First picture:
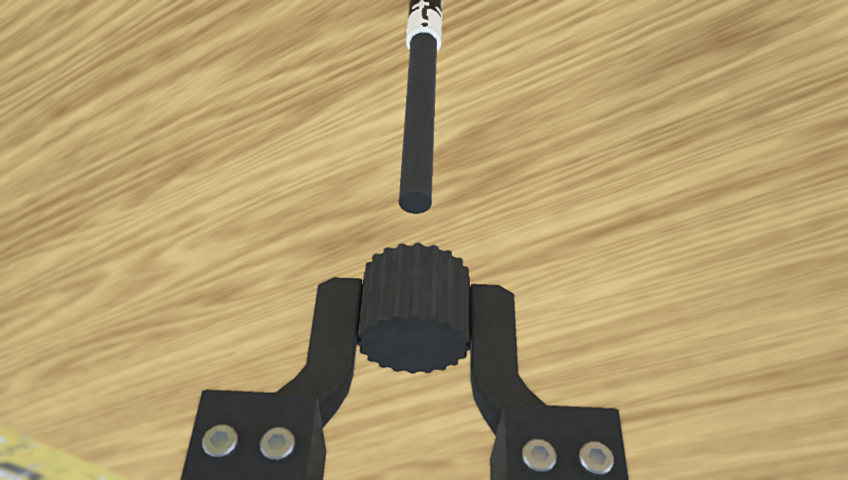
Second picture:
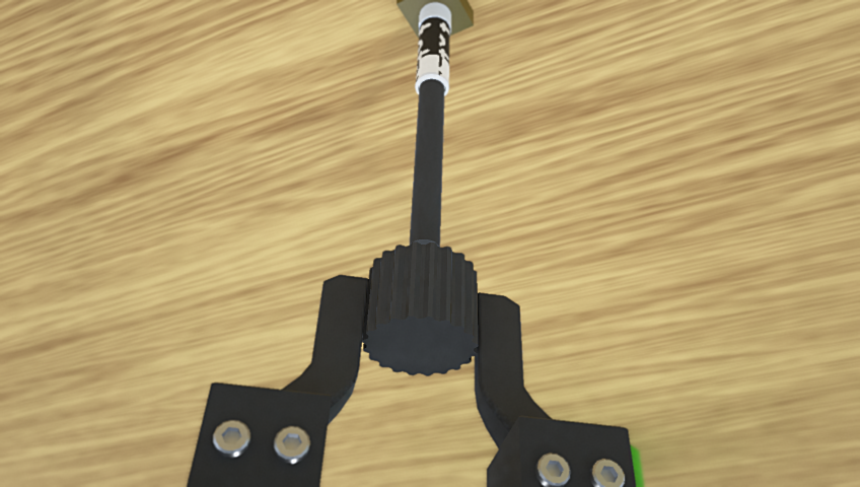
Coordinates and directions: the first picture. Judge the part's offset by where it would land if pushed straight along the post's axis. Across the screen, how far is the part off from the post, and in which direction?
1.0 mm to the right

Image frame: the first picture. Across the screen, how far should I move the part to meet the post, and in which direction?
1.0 mm to the left

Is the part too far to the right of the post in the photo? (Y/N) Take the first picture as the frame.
Y

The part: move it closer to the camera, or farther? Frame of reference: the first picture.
Closer

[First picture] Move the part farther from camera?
No
